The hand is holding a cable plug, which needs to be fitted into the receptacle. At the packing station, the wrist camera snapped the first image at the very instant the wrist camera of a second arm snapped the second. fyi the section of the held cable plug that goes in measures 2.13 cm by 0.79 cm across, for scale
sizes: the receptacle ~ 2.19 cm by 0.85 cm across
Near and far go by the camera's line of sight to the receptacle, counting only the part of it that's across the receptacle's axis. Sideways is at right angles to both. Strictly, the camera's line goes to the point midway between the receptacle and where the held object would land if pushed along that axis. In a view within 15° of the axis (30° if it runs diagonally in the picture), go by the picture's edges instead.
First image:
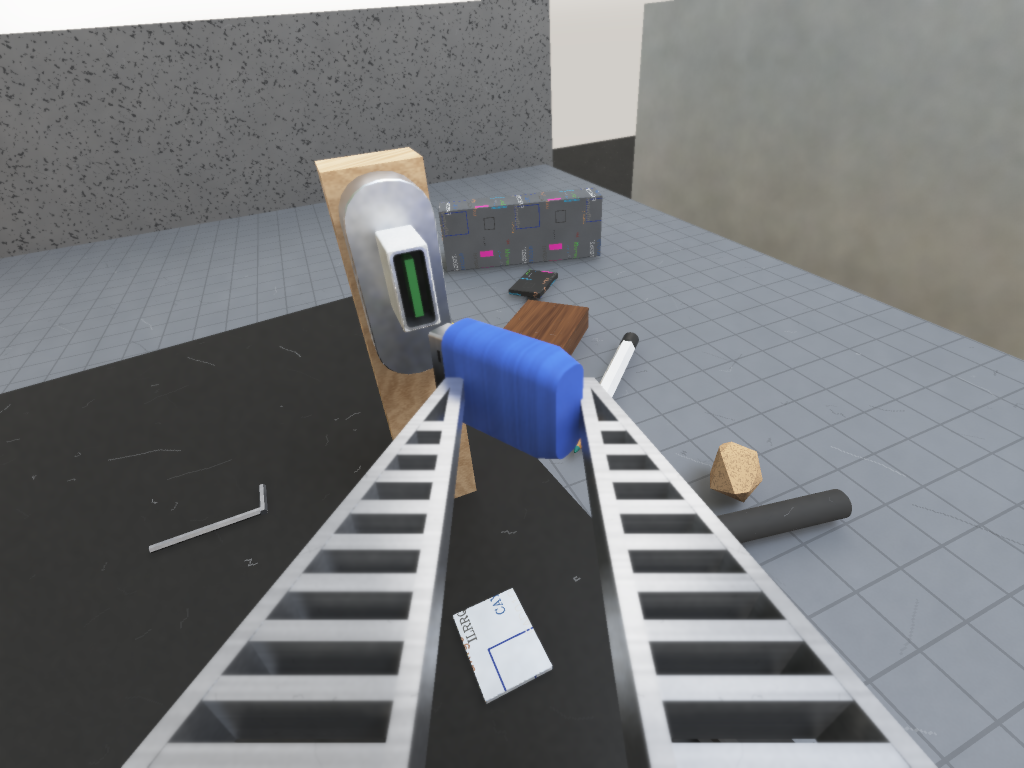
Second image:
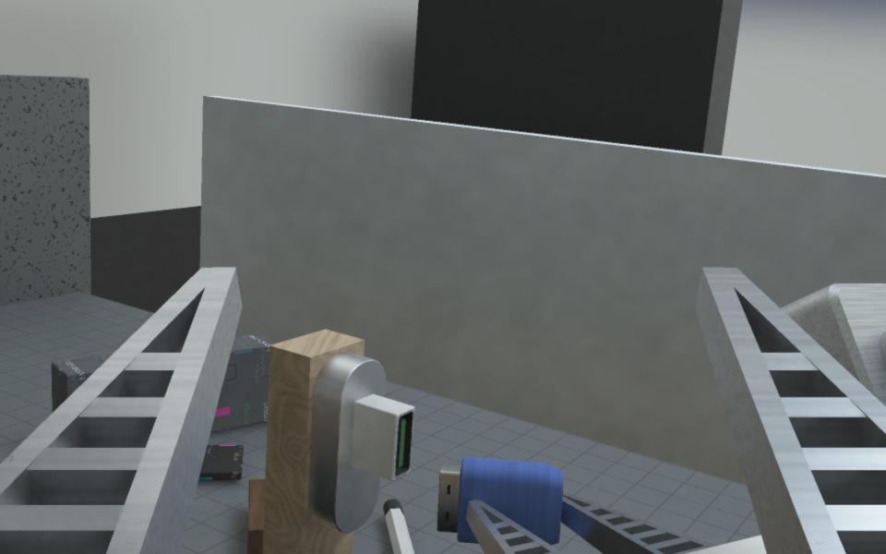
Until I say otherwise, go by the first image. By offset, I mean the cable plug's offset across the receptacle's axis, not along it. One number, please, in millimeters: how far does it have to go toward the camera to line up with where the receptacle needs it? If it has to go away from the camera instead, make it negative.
+15.4 mm
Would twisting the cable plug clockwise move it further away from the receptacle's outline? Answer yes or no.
Yes
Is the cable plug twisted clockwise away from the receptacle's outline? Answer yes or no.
Yes
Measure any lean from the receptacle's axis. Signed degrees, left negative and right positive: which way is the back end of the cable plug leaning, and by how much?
+27°
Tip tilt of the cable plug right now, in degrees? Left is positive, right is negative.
+27°
